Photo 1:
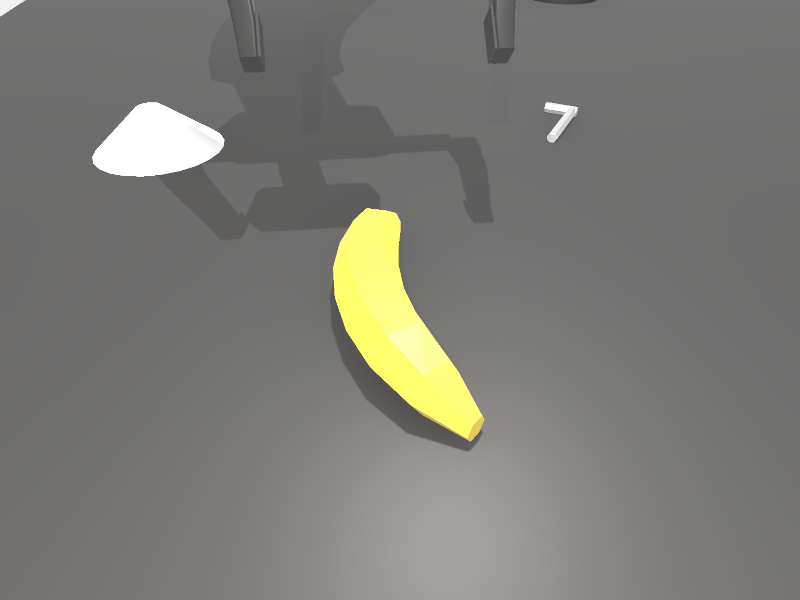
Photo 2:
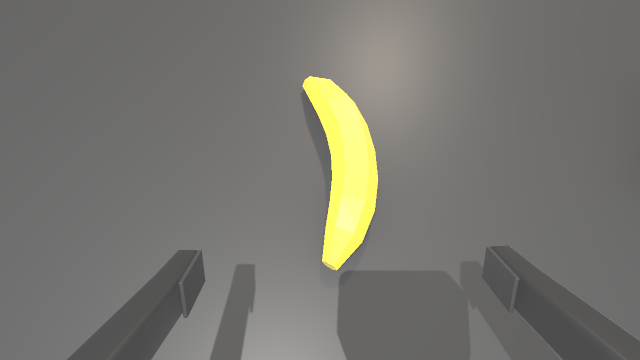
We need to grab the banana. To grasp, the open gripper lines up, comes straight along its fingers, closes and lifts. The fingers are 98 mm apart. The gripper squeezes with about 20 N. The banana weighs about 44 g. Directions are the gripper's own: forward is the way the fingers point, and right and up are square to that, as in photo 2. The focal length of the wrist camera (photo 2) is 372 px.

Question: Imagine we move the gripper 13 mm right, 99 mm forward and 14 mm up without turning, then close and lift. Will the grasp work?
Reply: Yes

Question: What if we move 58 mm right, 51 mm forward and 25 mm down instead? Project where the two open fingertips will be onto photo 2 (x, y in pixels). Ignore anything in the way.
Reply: (354, 253) and (548, 251)

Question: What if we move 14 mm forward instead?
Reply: (213, 246) and (468, 243)
